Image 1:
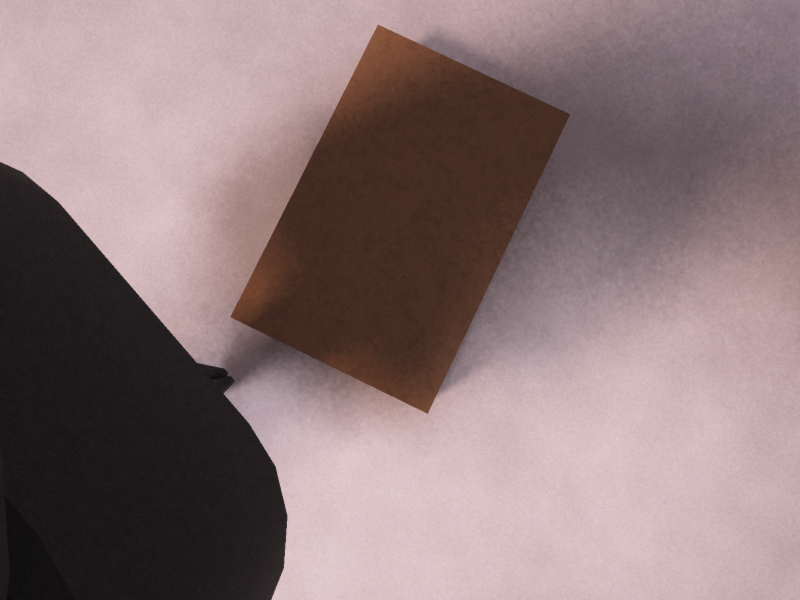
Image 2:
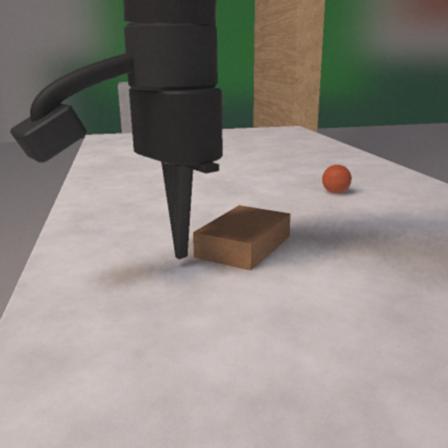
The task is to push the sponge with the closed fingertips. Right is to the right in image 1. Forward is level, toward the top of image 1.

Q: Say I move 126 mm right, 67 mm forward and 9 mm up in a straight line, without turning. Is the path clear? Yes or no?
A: No
